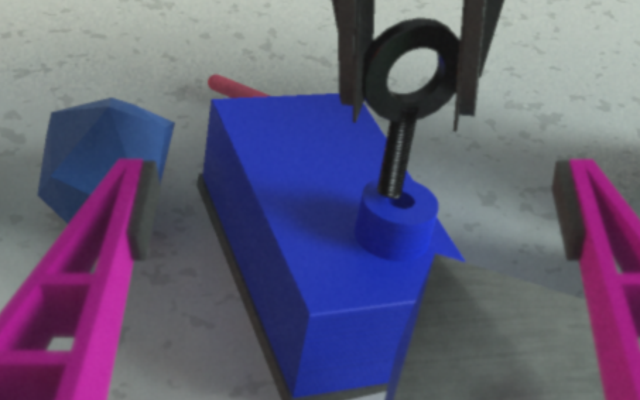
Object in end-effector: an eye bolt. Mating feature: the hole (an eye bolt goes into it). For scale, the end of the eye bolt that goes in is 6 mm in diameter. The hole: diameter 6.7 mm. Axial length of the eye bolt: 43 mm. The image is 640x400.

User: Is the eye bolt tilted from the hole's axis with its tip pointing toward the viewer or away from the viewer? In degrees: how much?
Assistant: 1° toward
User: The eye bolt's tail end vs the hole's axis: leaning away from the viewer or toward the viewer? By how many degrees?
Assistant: 1° away
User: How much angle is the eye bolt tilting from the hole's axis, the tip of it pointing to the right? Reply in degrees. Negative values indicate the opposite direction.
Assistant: 2
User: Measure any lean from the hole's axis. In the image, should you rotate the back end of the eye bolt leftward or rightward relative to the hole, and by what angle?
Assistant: Rightward, 2°
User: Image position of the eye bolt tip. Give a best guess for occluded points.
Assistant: [389, 191]
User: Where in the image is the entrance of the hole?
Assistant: [400, 199]
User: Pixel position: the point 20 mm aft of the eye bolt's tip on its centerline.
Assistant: [403, 117]
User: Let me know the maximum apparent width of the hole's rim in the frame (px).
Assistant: 29
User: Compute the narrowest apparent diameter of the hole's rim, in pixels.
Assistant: 17
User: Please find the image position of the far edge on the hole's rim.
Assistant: [402, 191]
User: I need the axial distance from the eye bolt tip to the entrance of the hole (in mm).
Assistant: 2
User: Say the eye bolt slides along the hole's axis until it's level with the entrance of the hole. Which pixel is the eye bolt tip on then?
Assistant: [387, 196]
